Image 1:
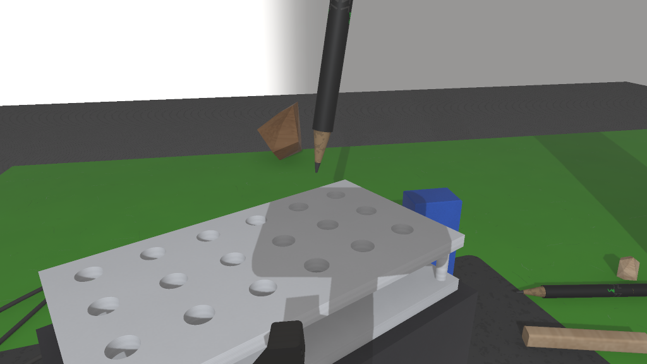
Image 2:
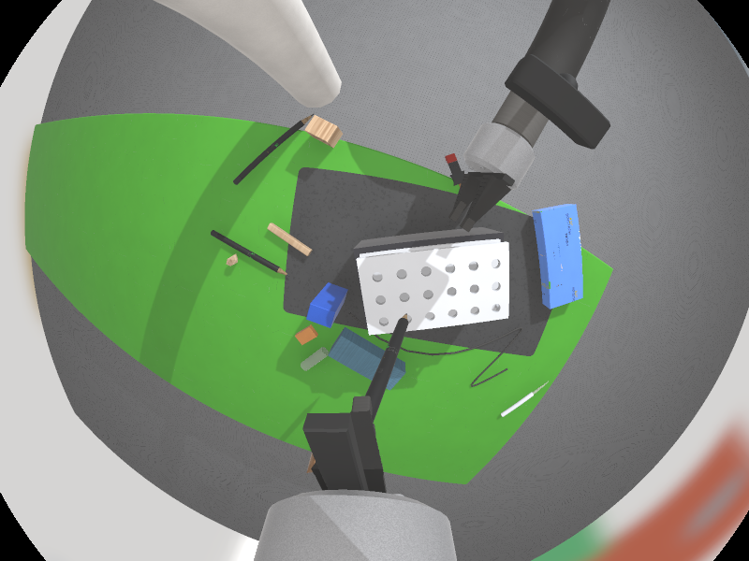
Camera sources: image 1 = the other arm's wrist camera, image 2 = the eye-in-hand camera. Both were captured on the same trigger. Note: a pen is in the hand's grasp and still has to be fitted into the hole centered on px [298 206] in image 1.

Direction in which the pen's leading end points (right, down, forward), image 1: [-0.15, 0.95, 0.28]
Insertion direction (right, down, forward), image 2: [0.06, -0.30, 0.95]
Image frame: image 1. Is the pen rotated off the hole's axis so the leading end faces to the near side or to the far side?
Near side
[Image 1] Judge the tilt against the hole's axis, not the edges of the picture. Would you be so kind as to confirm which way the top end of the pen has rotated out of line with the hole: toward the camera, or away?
Away
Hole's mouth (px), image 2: (406, 319)
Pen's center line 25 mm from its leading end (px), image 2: (401, 326)
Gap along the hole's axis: 22.1 mm
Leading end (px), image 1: (316, 172)
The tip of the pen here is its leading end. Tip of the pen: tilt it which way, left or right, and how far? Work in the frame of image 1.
9° to the right
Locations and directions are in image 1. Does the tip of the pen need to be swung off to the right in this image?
Yes.
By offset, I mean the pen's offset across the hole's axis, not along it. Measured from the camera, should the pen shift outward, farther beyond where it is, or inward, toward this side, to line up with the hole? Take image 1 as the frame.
Outward
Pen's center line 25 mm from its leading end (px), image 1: (324, 114)
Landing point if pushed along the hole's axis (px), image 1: (316, 218)
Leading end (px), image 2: (406, 313)
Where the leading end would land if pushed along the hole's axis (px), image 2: (405, 304)
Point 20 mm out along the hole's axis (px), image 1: (297, 167)
